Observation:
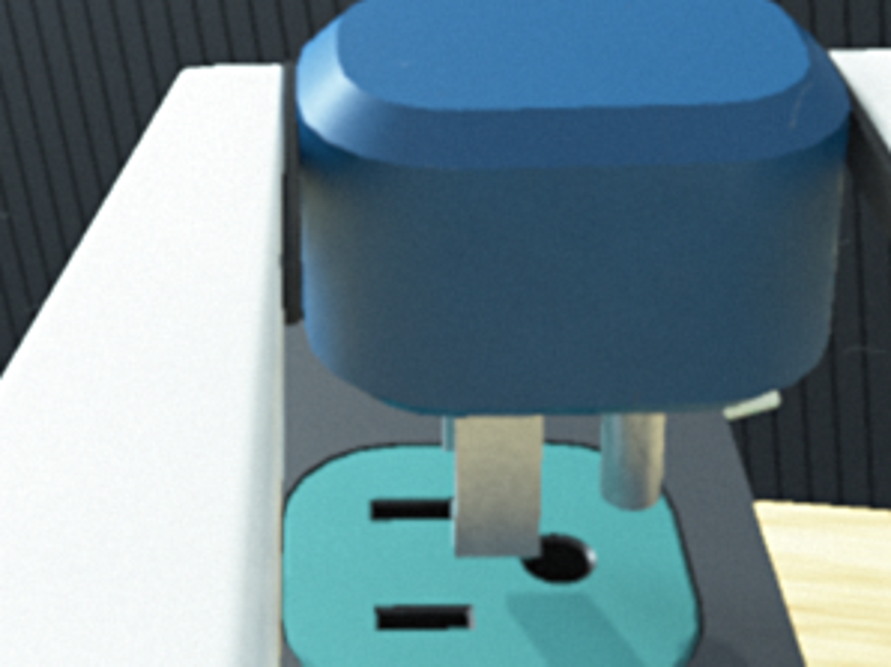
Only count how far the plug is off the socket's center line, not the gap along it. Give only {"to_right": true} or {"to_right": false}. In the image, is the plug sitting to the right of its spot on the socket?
{"to_right": true}

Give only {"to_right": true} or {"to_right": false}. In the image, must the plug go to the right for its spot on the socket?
{"to_right": false}

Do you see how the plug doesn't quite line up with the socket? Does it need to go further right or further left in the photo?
It needs to go further left.
